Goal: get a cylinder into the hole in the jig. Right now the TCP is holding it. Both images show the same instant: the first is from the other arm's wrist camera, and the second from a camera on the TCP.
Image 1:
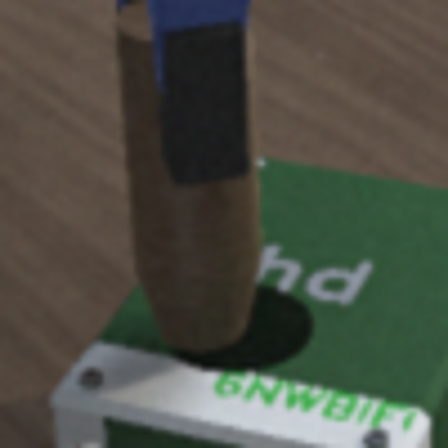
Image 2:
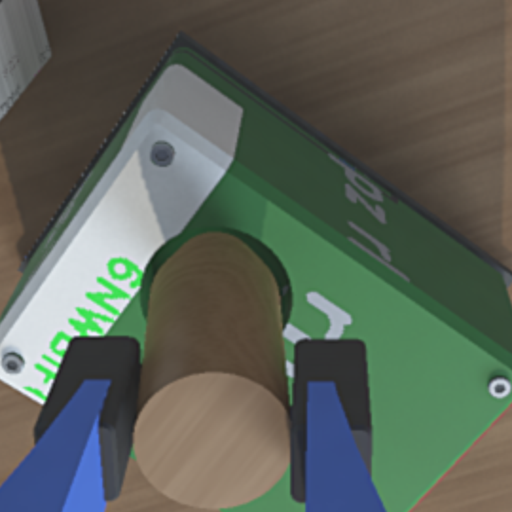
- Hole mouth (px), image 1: (234, 326)
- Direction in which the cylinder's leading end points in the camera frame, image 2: [-0.07, -0.47, 0.88]
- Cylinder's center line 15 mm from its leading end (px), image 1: (197, 247)
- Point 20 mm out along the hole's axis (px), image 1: (230, 222)
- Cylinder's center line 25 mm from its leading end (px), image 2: (214, 337)

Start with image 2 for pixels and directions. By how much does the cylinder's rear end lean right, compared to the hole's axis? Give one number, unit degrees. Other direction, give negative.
+4
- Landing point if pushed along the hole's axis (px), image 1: (202, 331)

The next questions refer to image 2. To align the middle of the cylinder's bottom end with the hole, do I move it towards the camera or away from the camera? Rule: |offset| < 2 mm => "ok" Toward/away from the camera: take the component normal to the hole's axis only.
Away

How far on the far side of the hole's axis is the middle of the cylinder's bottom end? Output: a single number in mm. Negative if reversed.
-5.3
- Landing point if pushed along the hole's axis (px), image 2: (215, 269)
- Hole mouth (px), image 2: (216, 298)
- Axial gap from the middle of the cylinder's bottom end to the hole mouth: 0.7 mm

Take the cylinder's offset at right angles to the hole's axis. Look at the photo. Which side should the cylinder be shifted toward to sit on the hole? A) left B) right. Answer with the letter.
B

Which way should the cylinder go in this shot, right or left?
It should go right.
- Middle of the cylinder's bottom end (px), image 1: (202, 328)
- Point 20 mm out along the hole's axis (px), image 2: (206, 352)
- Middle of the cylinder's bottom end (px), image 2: (215, 270)
